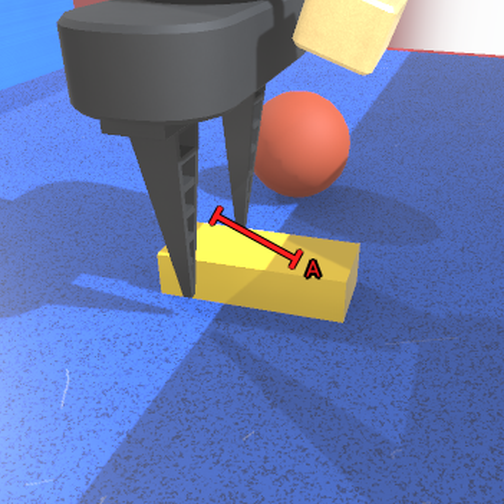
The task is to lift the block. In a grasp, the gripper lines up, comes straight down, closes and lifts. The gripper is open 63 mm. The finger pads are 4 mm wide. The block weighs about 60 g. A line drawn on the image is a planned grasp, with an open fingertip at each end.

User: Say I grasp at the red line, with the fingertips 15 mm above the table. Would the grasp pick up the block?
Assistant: No
